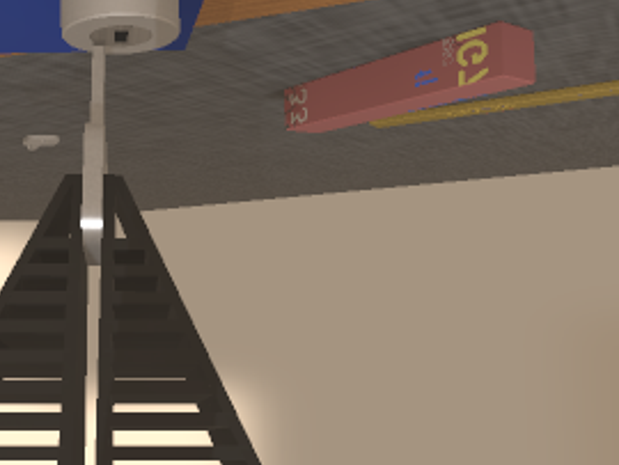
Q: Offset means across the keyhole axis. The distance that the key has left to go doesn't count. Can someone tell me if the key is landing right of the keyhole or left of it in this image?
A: It's landing left of it.
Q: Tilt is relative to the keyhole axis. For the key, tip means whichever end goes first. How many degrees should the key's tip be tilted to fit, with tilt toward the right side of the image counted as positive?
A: -3°
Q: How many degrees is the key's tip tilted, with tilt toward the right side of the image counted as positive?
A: 3°
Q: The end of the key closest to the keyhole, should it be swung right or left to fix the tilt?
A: It should be swung left.
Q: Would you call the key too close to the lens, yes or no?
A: No
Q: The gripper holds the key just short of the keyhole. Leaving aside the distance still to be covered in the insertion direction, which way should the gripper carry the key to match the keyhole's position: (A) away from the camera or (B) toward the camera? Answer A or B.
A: B
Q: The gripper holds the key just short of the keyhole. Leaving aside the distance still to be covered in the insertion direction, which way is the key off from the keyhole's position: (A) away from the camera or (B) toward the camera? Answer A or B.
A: A
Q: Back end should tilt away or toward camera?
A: away
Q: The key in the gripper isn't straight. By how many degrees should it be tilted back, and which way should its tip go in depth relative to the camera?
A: 16°, tip toward the camera
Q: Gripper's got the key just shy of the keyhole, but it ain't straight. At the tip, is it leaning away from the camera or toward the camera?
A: Away
